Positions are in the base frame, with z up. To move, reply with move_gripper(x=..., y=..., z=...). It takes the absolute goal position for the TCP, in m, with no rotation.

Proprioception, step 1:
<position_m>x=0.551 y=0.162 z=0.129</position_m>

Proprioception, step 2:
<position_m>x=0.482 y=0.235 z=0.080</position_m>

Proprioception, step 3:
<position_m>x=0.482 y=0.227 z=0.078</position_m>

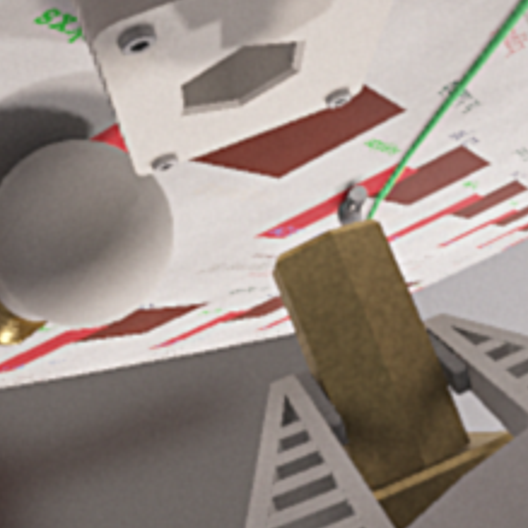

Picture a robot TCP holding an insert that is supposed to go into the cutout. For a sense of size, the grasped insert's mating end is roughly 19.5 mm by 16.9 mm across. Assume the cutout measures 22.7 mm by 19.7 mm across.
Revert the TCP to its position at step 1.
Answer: move_gripper(x=0.551, y=0.162, z=0.129)
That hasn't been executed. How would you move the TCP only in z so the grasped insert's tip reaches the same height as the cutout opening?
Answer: move_gripper(x=0.482, y=0.227, z=0.049)
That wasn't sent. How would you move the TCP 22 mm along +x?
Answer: move_gripper(x=0.504, y=0.227, z=0.078)
